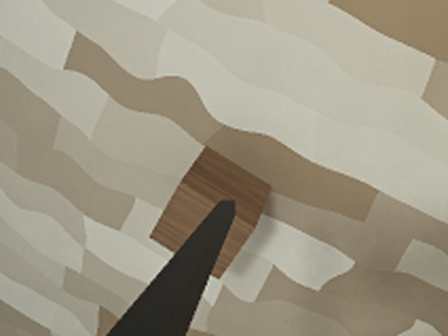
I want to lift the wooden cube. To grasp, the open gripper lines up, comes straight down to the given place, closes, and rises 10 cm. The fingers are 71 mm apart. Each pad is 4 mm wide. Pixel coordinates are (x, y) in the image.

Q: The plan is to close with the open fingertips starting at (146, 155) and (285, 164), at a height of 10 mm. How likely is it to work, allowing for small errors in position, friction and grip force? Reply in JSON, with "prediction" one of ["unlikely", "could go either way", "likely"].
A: {"prediction": "unlikely"}
